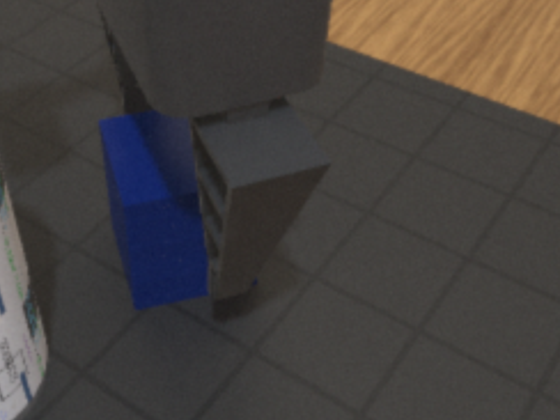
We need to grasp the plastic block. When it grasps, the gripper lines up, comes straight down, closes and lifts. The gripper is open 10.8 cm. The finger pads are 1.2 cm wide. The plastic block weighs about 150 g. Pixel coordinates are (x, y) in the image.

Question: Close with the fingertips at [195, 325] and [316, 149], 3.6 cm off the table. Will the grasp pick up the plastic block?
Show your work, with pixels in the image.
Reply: Way in: clear.
The fingers overlap it by 2.5 cm from their tips.
They meet a corner or a slope.
That's too steep for friction to hold.
Answer: No.
